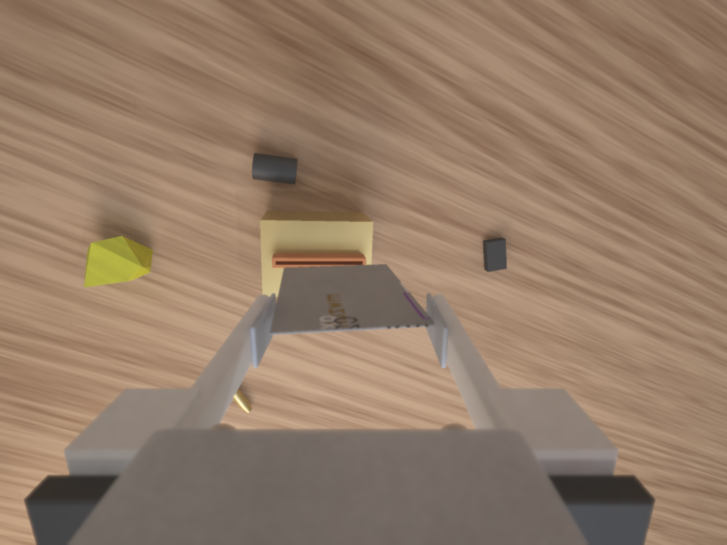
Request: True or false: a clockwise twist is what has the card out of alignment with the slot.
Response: False
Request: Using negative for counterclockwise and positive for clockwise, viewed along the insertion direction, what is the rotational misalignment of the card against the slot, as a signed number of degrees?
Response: -2°
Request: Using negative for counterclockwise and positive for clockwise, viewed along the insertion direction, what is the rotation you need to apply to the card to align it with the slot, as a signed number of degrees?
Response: +2°
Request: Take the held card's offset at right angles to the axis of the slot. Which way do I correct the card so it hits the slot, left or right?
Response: left
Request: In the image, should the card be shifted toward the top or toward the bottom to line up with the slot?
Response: Toward the bottom
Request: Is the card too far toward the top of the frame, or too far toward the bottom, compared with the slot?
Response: Too far toward the top
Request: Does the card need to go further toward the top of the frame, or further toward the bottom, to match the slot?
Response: Further toward the bottom
